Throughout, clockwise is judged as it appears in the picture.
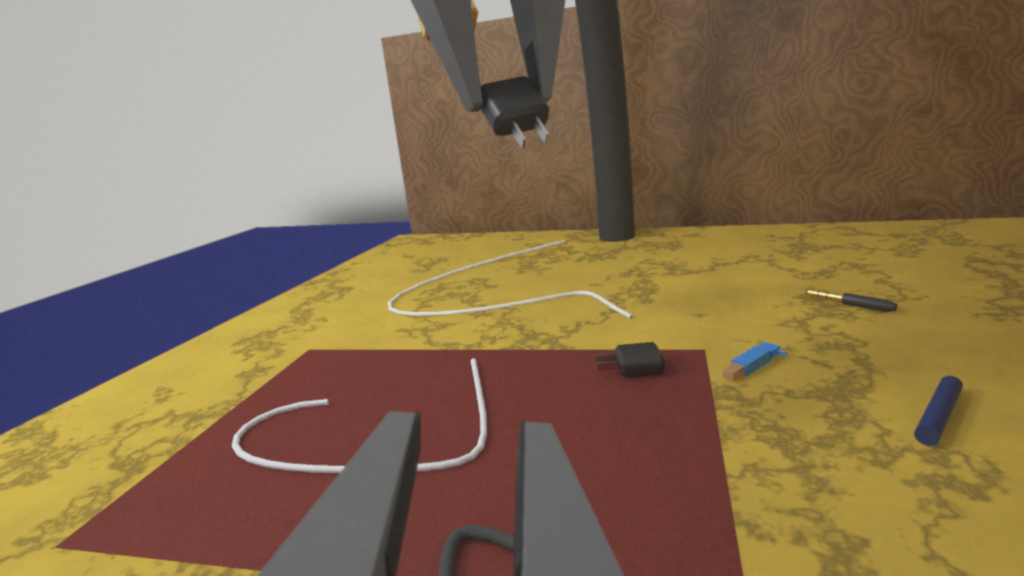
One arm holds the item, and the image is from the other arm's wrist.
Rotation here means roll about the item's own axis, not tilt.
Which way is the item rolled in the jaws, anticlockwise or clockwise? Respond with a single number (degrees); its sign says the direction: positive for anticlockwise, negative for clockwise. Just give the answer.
6
